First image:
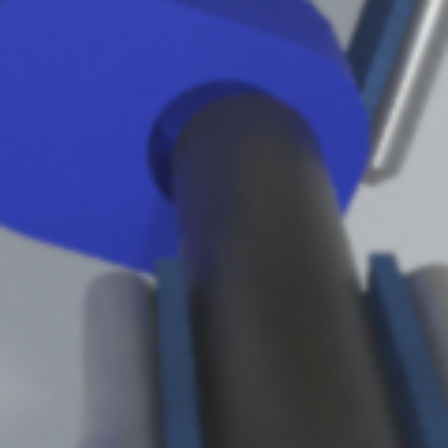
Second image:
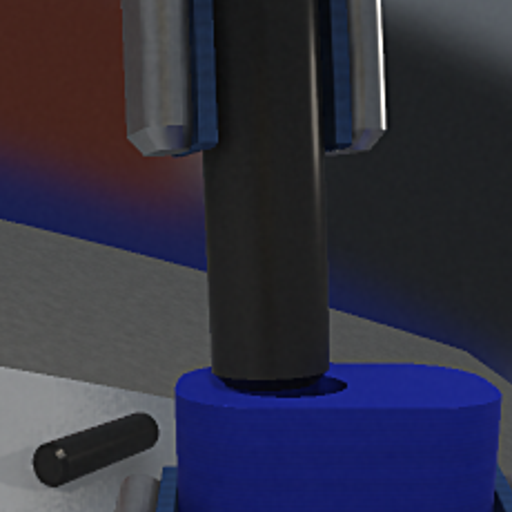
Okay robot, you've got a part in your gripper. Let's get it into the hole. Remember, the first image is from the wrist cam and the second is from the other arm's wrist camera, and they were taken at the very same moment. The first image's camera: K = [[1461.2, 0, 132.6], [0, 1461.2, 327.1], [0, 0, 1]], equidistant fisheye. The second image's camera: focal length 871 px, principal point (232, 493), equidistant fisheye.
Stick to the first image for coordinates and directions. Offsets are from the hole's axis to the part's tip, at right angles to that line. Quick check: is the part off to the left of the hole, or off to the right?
It's off to the right.
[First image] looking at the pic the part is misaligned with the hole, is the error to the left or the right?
to the right
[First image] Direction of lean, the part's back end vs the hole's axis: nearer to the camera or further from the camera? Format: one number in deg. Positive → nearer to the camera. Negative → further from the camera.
-2
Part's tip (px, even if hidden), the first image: (245, 156)
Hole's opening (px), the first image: (225, 152)
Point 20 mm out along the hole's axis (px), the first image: (240, 272)
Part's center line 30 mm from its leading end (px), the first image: (285, 365)
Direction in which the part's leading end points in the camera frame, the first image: [-0.01, -0.52, 0.85]
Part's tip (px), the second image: (271, 382)
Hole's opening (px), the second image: (286, 384)
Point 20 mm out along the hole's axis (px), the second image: (285, 183)
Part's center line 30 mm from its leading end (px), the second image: (260, 79)
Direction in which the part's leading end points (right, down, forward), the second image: [0.04, 0.95, 0.30]
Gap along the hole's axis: 0.3 mm
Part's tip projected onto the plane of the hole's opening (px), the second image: (271, 385)
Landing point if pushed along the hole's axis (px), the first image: (244, 154)
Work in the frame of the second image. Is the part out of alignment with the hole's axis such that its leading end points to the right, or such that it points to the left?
Right
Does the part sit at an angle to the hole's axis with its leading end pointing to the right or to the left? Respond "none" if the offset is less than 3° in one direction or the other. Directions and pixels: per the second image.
none
